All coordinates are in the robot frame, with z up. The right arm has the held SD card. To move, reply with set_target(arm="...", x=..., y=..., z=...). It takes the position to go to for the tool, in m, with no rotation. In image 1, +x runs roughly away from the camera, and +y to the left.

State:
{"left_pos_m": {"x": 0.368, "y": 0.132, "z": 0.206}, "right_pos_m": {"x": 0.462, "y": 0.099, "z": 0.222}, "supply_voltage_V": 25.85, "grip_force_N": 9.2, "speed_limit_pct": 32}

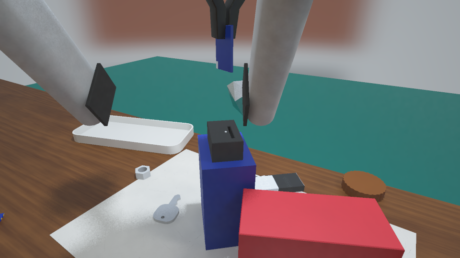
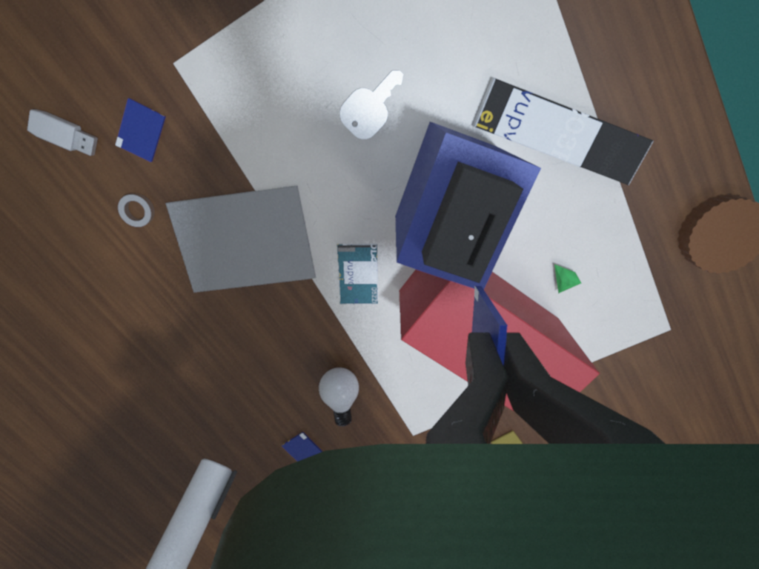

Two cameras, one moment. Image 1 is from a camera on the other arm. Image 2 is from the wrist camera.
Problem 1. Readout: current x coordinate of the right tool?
0.462 m
